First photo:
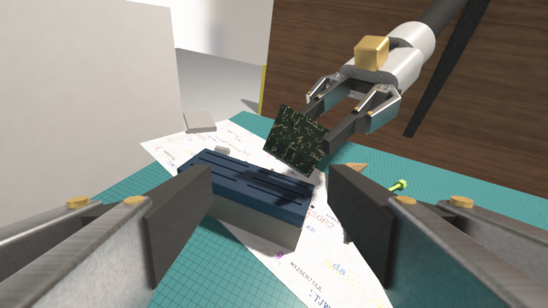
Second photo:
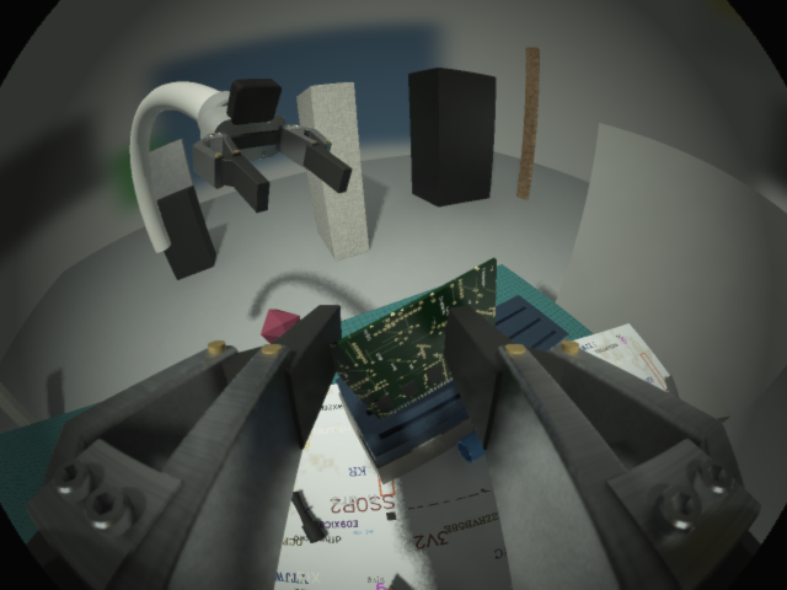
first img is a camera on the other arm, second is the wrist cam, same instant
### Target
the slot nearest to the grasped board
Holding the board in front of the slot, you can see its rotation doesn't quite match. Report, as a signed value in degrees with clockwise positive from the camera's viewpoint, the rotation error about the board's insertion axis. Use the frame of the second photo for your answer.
+4 degrees

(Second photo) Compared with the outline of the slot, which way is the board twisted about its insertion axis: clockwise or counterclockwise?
It's twisted clockwise.

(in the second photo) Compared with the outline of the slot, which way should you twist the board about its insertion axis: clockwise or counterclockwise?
Twist it counterclockwise.

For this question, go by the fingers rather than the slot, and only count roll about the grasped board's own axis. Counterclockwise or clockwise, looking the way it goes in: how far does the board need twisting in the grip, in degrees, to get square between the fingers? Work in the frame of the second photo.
clockwise, 25 degrees

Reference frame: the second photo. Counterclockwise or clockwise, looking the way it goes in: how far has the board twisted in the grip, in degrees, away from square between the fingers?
counterclockwise, 25 degrees

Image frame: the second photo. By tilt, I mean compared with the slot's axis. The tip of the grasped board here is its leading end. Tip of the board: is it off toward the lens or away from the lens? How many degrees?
Away from the lens, 10°

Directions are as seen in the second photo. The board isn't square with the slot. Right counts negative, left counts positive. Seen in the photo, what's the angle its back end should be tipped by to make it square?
-10°

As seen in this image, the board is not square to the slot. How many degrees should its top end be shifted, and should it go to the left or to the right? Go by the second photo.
10 degrees, to the right
